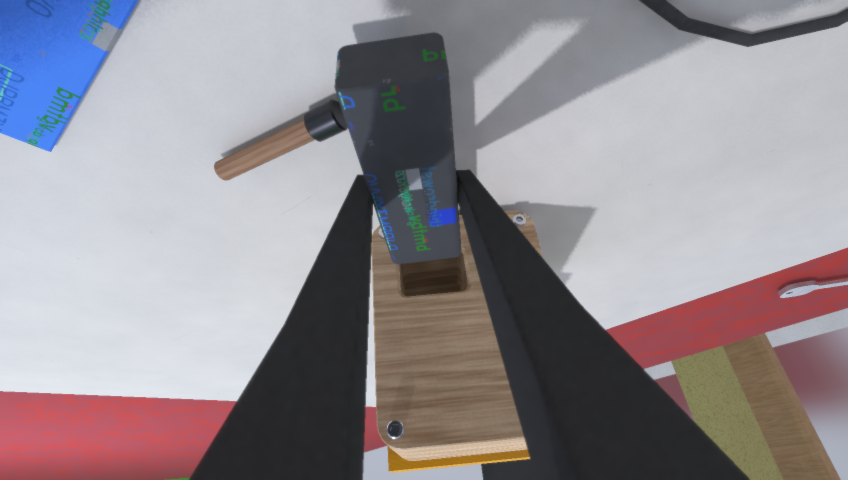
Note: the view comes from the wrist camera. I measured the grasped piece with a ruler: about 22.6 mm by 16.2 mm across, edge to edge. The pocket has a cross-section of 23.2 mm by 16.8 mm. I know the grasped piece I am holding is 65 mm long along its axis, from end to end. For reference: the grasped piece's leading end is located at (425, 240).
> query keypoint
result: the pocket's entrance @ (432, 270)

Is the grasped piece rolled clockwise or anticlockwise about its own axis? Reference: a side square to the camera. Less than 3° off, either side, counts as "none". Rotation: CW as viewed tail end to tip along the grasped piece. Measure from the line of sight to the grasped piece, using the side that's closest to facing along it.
clockwise

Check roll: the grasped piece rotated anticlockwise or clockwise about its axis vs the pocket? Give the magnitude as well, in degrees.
1° clockwise

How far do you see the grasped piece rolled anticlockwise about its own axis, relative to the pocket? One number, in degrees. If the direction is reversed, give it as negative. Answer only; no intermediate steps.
-1

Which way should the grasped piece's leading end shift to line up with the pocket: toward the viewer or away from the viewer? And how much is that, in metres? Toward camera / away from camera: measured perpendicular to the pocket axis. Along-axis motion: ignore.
0.0046 m toward

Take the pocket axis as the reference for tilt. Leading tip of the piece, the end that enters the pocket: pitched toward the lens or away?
Toward the lens

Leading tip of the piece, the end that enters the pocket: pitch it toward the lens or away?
Away
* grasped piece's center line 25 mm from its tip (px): (415, 190)
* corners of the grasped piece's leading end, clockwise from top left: (392, 226), (455, 218), (460, 256), (393, 264)
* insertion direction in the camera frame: [0.03, 0.51, 0.86]
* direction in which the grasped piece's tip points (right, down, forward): [0.11, 0.56, 0.82]
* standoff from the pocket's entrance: 0.0130 m
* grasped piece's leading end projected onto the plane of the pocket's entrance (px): (426, 259)
